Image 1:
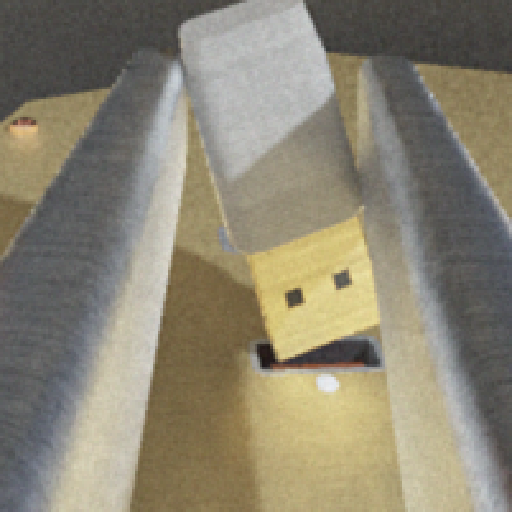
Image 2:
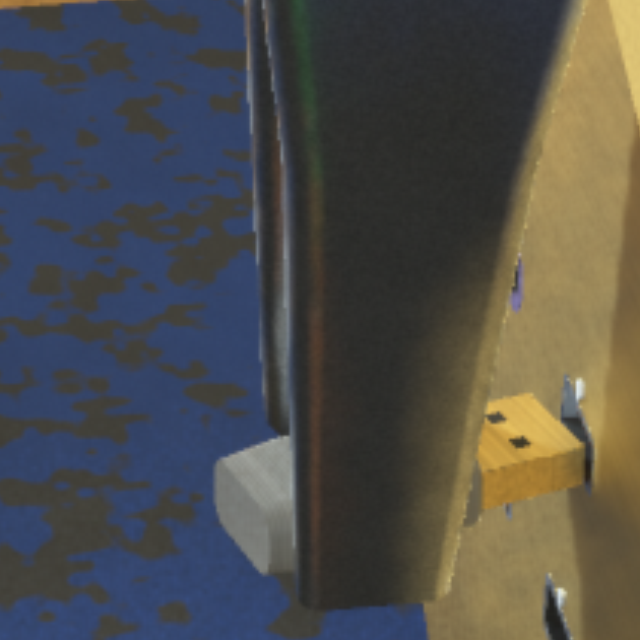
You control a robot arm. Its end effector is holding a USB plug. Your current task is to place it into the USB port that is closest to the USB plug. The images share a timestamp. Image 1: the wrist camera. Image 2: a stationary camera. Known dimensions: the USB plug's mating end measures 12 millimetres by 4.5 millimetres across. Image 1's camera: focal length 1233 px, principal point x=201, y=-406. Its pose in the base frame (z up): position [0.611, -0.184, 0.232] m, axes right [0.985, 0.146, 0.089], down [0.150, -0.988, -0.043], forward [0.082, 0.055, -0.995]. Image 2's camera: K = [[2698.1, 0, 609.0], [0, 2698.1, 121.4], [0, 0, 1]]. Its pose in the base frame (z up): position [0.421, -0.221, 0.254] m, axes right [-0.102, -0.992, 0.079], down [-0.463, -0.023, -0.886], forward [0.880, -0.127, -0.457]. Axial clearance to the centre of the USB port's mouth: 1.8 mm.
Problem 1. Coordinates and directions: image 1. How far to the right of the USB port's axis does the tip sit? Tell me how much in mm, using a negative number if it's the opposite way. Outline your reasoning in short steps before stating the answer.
Tip at x=327, y=330, USB port at x=317, y=355
Gap along the axis ≈ 1.8 mm
Pushed straight in, it lands at x=327, y=348
Its miss has a component of 10.3 px right
Scale that way ≈ 9.65 px/mm
Offset = 10.3 / 9.65 = 1.1 mm
Final answer: 1.1
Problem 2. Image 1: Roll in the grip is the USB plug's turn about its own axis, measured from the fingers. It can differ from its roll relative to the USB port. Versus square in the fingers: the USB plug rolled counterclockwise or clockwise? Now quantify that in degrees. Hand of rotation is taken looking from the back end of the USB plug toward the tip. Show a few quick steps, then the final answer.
Across its tip, its midline runs from x=273, y=351 to x=380, y=310
Square in the fingers, that would run from x=272, y=344 to x=383, y=317
So it's rolled about 13° counterclockwise
Final answer: 13° counterclockwise
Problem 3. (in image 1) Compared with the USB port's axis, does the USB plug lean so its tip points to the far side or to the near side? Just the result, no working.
far side
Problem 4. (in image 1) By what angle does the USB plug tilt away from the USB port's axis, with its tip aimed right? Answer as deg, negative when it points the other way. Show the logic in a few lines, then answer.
Tip at x=327, y=330
30 mm back along its center line: x=251, y=54
If it were straight, that would be at x=330, y=40
The difference has a component of 78.9 px left
At about 9.49 px/mm, that's 78.9 / 9.49 = 8.3 mm
Its back end leans asin(8.3 / 30) = 16° that way, so its tip points right
Final answer: 16
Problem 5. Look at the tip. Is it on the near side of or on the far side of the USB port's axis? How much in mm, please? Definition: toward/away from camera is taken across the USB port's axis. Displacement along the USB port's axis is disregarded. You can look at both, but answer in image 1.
1.4 mm to the far side
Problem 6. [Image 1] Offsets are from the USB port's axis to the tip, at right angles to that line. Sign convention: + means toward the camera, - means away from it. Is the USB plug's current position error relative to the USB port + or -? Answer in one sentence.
The error is -.
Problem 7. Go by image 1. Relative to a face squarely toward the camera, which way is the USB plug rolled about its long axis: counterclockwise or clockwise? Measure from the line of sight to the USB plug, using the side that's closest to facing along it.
counterclockwise
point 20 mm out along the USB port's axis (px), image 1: x=319, y=159
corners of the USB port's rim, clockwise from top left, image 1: x=254, y=343, x=370, y=339, x=381, y=366, x=260, y=371
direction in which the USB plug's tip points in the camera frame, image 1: [0.27, 0.96, -0.01]
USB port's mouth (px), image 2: x=577, y=433
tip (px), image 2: x=556, y=437
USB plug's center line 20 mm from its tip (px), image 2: x=377, y=482
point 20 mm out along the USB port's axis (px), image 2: x=380, y=447
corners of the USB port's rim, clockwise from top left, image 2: x=566, y=379, x=593, y=448, x=590, y=490, x=562, y=420
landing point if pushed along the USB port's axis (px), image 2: x=574, y=436
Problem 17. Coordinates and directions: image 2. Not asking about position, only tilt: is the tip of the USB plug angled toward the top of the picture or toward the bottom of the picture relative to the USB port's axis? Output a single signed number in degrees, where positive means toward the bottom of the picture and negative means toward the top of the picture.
-9
